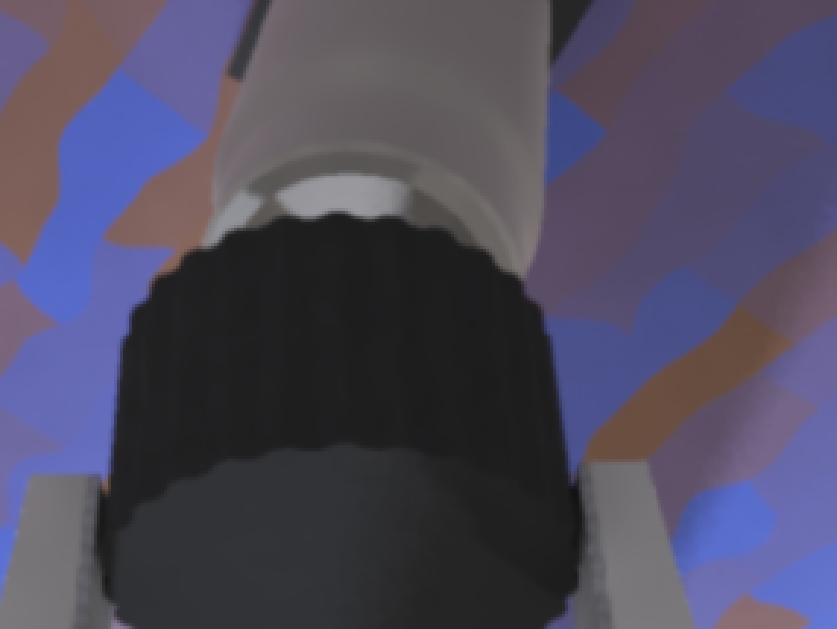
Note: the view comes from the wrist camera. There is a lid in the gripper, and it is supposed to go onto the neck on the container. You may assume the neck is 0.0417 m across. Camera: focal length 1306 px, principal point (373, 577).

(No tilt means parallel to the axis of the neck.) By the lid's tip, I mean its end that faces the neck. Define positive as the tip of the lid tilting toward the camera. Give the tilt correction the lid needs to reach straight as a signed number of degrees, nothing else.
-9
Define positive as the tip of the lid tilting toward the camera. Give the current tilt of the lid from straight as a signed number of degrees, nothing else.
9
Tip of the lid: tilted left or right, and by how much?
Left by 10°
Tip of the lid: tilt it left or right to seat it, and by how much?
Right by 10°
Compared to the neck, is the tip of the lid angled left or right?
Left.
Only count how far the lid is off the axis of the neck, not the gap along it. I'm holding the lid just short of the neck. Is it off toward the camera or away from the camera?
It's off toward the camera.
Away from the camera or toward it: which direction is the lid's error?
Toward the camera.
